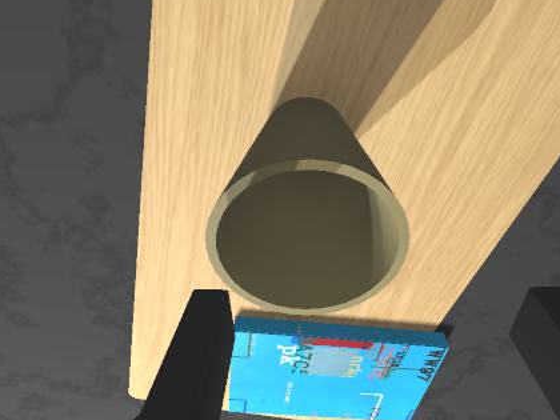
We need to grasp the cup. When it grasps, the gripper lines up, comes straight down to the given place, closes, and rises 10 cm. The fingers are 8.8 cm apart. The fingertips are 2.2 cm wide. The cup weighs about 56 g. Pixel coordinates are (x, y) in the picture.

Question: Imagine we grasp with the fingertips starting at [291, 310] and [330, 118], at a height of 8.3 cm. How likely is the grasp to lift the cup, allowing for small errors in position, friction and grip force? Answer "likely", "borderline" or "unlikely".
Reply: likely
